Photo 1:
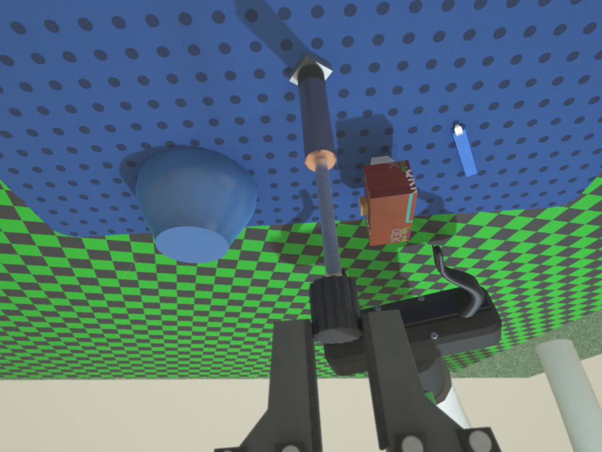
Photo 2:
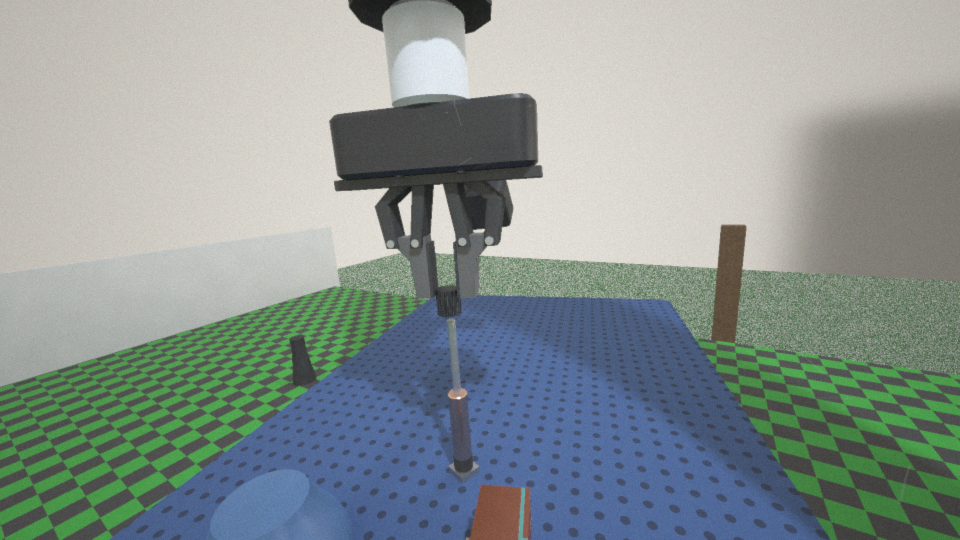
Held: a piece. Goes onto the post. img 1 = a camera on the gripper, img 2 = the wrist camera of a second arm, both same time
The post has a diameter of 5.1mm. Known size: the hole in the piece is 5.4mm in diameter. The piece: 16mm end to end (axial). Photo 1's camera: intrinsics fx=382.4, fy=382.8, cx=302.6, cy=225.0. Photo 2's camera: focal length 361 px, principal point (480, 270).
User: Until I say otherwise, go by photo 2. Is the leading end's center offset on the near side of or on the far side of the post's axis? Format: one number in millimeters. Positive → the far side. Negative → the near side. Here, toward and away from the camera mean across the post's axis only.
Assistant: +2
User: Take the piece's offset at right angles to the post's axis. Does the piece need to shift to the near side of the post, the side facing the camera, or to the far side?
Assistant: near
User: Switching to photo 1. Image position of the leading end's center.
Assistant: (332, 285)
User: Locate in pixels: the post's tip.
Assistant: (334, 276)
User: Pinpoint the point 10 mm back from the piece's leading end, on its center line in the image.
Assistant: (335, 316)
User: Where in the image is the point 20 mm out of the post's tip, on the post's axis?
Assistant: (341, 338)
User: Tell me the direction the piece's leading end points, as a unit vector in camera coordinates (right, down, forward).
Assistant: [-0.06, -0.83, 0.56]
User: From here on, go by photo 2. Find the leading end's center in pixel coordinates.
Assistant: (449, 313)
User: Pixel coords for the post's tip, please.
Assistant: (451, 319)
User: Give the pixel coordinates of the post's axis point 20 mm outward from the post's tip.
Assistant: (448, 288)
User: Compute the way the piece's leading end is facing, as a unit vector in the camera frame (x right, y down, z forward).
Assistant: [0.06, 0.97, 0.22]
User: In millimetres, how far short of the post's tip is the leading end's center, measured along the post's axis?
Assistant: 4 mm
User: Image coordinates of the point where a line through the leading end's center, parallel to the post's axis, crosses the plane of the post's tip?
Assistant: (450, 319)
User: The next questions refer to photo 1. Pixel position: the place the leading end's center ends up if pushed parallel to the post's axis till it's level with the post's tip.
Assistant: (331, 274)
